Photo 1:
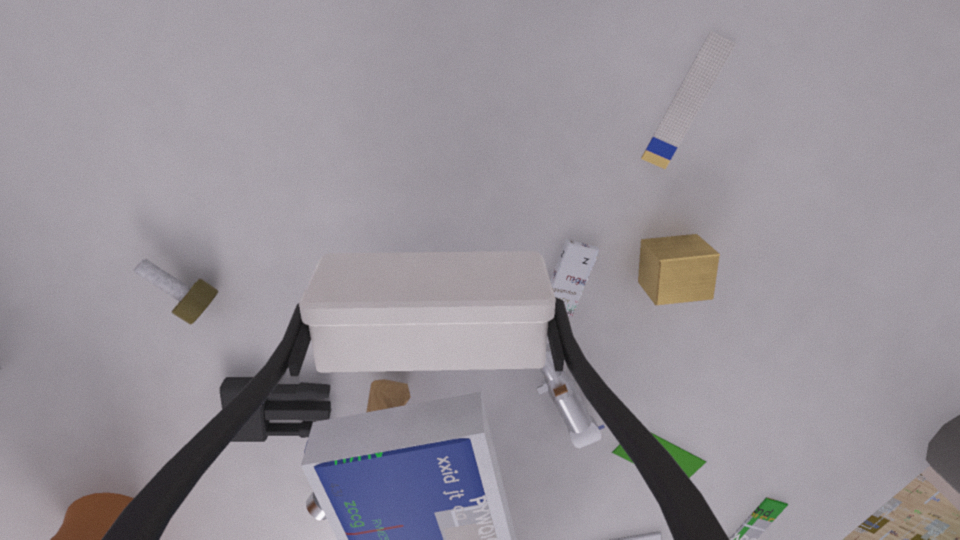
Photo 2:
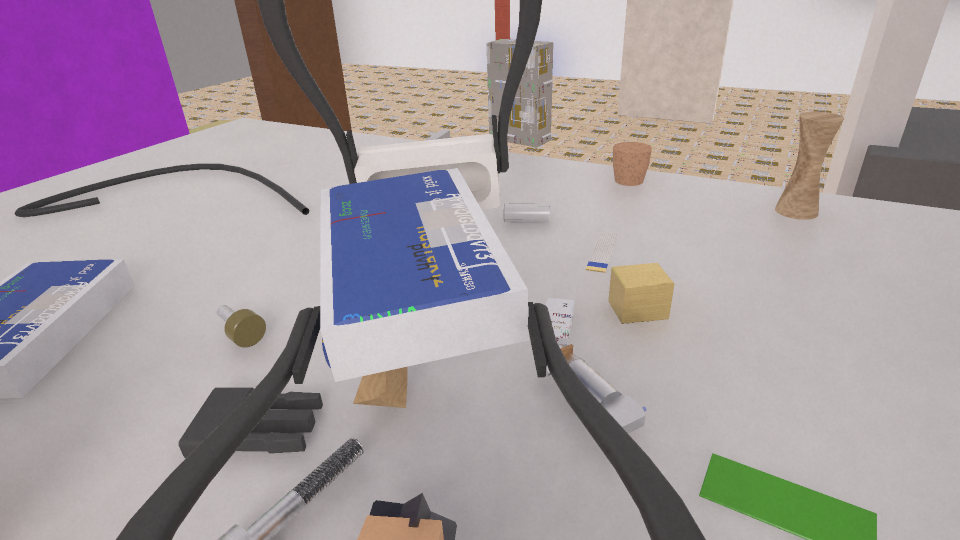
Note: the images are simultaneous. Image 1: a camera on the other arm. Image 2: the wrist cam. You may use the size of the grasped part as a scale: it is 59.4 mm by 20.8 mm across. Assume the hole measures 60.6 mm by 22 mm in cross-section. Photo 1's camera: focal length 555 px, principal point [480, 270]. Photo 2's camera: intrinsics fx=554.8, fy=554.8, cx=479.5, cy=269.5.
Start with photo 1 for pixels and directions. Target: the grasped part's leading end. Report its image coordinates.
[392, 427]
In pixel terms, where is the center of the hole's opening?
[433, 341]
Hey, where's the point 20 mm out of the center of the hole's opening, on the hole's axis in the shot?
[435, 390]
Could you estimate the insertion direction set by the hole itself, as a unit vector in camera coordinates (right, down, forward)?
[0.01, -0.88, -0.48]
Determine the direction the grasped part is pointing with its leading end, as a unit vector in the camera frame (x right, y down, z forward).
[-0.18, -0.86, -0.48]
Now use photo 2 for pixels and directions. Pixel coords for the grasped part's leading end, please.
[392, 199]
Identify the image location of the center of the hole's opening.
[428, 187]
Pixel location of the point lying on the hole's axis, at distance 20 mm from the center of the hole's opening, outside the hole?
[427, 205]
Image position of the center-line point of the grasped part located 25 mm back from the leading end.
[399, 224]
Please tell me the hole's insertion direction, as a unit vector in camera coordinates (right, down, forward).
[-0.05, -0.53, 0.85]
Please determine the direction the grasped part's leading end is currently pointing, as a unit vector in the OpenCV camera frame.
[-0.24, -0.50, 0.83]
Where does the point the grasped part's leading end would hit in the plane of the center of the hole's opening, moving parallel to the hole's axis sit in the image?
[397, 174]
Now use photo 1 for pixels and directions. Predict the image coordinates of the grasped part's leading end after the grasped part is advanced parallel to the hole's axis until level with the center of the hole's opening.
[386, 358]
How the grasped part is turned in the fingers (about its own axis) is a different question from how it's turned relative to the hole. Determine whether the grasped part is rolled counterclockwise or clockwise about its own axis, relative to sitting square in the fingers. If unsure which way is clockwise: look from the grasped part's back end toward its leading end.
counterclockwise
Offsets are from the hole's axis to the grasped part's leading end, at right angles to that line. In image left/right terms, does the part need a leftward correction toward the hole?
No
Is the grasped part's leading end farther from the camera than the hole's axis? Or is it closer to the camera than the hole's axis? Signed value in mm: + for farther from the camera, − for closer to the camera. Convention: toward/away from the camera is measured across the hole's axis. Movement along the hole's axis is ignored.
-6.9
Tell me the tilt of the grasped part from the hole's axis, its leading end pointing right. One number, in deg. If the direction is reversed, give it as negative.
-11
